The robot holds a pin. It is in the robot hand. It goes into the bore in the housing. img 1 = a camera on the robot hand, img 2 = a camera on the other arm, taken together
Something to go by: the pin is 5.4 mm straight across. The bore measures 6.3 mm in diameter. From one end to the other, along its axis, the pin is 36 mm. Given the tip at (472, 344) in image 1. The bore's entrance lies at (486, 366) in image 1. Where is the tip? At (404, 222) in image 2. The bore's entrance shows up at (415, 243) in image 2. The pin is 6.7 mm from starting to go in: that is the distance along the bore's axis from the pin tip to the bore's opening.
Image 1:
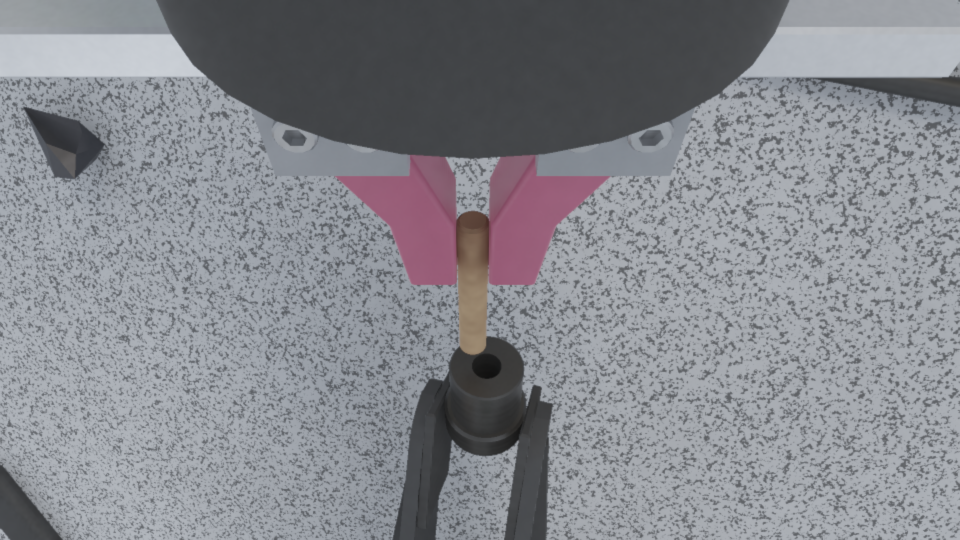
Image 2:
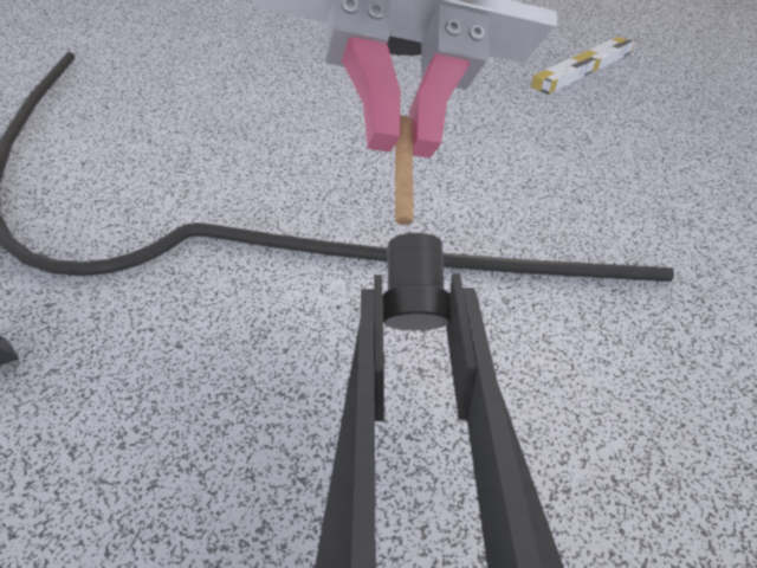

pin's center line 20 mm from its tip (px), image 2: (404, 163)
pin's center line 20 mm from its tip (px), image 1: (472, 282)
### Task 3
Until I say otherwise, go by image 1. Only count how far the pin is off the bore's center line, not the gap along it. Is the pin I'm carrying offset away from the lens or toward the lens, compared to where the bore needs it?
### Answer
It's offset away from the lens.
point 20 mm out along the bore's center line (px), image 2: (414, 182)
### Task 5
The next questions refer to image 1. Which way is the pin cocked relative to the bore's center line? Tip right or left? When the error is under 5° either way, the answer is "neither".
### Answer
neither
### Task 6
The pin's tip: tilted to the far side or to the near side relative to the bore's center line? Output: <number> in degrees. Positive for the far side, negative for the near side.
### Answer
0
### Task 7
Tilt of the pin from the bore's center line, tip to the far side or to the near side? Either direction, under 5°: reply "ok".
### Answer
ok
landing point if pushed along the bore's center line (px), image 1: (472, 362)
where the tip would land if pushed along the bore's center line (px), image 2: (404, 243)
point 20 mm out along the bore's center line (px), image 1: (488, 308)
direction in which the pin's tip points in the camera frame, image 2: [0.00, 0.95, -0.32]
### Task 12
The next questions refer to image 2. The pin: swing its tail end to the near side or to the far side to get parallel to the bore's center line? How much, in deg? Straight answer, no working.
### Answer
0°
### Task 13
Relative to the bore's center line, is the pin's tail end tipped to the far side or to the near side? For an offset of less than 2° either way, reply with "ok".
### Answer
ok
